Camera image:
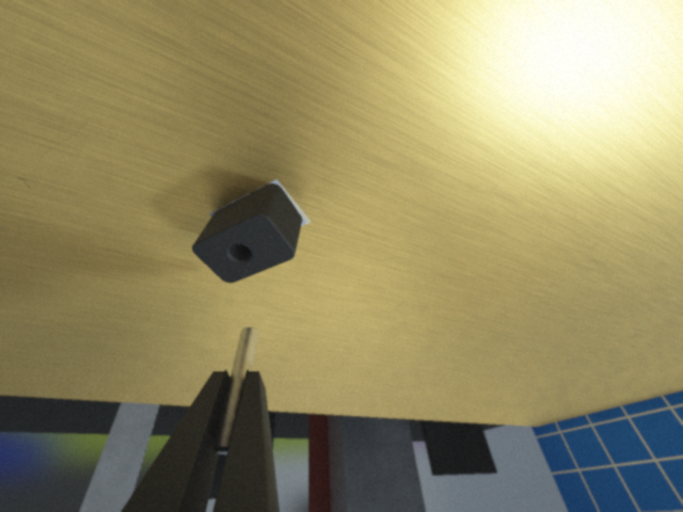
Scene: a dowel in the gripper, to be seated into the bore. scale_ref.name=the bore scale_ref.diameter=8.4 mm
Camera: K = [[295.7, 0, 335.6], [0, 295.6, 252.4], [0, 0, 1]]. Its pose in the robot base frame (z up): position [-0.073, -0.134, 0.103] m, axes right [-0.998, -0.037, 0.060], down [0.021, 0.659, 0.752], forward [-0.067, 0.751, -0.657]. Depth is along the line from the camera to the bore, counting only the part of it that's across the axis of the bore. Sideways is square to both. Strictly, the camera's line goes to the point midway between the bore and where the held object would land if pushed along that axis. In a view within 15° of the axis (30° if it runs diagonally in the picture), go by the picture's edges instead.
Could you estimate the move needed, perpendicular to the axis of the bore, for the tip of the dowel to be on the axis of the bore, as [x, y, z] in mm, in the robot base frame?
[-2.3, -44.1, -7.3]
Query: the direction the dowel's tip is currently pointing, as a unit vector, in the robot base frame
[-0.05, 0.05, -1.00]
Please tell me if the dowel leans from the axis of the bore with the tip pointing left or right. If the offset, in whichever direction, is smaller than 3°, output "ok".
left
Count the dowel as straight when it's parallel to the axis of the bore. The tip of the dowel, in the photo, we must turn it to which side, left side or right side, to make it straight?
right
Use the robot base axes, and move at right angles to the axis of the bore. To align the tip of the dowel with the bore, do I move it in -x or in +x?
-x
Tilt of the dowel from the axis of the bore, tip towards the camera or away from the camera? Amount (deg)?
5.4° towards
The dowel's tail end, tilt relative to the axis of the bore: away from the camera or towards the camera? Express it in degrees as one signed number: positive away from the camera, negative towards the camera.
5.4
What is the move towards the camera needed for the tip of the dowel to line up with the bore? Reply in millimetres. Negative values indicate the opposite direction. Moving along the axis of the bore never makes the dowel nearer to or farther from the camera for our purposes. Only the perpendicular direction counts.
42.3
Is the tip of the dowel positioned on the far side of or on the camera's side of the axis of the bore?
far side
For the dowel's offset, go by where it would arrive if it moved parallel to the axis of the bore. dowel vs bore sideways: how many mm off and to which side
14.8 mm, right
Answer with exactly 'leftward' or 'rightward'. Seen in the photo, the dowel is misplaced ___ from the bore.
rightward
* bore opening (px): (239, 253)
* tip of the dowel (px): (250, 329)
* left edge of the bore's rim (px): (228, 250)
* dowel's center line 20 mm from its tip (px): (241, 371)
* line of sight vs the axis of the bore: 43.3°
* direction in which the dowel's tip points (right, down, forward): [-0.01, -0.72, 0.69]
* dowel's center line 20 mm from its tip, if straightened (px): (238, 368)
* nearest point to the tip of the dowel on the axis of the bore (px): (238, 257)
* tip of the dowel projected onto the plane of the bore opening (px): (251, 325)
